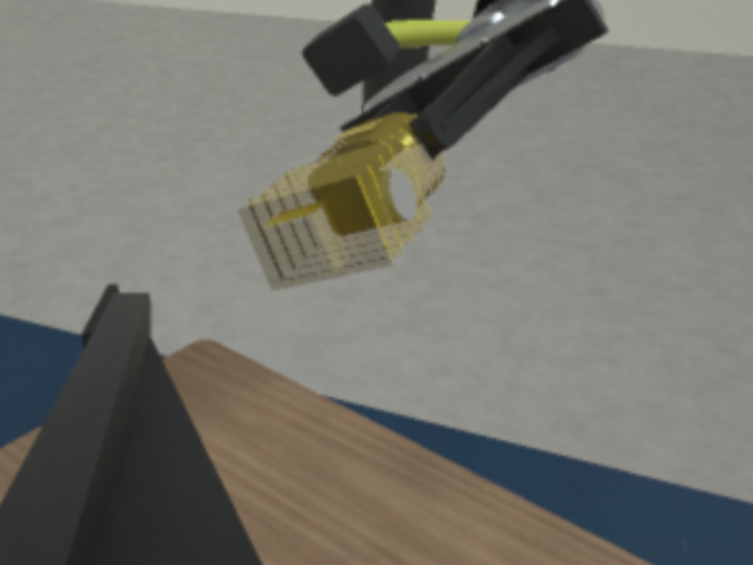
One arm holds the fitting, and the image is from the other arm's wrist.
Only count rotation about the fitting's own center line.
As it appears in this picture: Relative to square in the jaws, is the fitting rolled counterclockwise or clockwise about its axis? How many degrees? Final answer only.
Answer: 11° clockwise
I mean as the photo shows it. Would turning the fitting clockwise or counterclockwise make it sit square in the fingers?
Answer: Counterclockwise
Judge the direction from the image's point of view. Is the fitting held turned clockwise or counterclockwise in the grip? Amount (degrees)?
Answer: 11° clockwise
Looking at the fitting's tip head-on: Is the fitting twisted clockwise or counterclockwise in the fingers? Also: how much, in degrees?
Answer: 11° clockwise
